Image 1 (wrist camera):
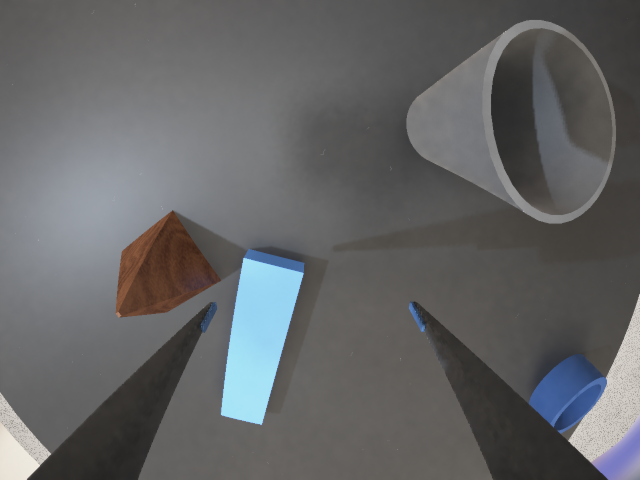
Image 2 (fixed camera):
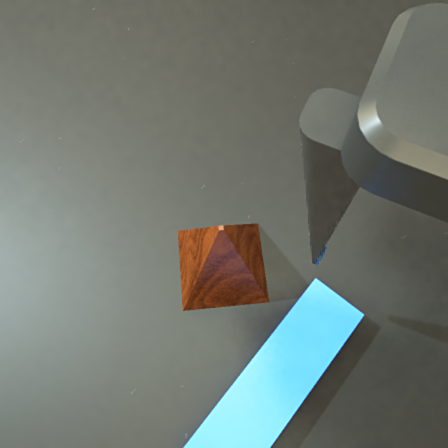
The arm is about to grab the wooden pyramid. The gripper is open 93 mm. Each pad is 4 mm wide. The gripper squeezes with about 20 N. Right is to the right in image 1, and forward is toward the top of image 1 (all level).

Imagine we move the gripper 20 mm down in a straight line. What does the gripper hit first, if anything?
Nothing
